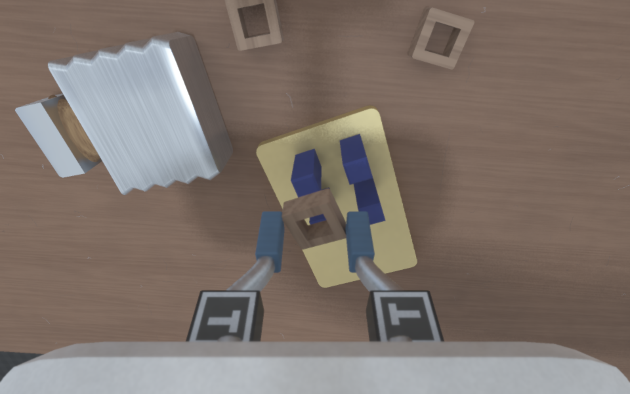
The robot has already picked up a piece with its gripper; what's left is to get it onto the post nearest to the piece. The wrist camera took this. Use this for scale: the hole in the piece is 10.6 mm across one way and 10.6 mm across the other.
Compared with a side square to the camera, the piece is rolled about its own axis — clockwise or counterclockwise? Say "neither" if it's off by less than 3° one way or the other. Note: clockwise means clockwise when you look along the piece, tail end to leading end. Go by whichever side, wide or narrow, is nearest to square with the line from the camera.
Counterclockwise
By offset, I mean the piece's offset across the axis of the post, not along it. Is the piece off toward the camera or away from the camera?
away from the camera
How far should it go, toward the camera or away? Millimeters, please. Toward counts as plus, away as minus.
+2 mm
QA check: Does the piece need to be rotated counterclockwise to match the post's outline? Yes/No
No
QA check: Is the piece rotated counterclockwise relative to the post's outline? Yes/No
Yes
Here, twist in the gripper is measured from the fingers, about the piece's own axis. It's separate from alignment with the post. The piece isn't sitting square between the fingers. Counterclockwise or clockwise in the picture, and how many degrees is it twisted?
Counterclockwise, 22°
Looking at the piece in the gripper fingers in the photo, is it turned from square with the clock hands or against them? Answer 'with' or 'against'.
against
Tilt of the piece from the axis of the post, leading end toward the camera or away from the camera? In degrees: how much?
Toward, 9°
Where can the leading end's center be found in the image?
(315, 212)
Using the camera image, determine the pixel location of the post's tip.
(305, 188)
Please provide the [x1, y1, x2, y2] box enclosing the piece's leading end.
[282, 187, 346, 234]
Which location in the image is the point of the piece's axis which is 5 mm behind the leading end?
(315, 221)
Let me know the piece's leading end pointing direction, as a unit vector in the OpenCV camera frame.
[0.02, -0.63, 0.77]
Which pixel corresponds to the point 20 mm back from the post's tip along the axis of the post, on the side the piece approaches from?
(303, 214)
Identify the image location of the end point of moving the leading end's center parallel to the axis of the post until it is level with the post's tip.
(315, 192)
